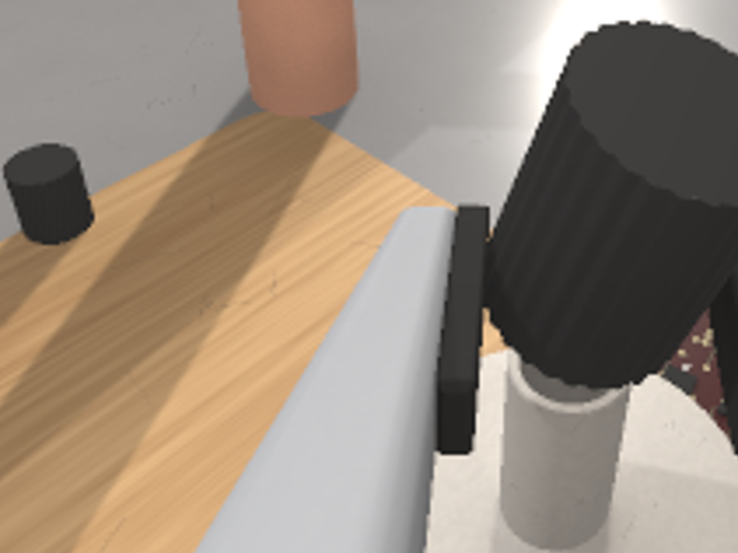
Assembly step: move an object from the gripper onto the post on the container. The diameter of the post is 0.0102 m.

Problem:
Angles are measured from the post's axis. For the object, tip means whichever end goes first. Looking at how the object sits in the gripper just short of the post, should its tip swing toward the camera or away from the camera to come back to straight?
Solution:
Its tip should swing 5° toward the camera.
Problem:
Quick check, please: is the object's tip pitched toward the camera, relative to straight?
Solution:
No
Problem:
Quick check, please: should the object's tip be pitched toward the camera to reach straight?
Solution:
Yes
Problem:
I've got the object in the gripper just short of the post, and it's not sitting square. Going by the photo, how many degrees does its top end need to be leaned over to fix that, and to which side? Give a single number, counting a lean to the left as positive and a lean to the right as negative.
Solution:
15°
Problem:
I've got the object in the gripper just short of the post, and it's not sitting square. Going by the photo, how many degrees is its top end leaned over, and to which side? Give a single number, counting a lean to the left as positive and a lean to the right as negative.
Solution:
-15°
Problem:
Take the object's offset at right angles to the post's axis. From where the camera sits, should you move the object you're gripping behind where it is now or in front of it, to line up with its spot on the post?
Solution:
Behind
